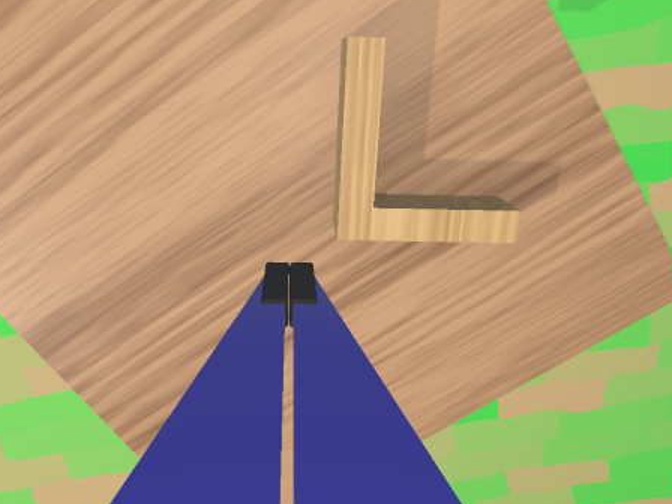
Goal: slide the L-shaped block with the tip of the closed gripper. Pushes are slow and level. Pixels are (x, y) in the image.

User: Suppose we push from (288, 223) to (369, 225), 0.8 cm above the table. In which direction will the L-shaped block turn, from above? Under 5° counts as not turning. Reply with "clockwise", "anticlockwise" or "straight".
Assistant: anticlockwise

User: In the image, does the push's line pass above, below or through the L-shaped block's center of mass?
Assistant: Below it

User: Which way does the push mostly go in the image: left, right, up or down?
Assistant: right
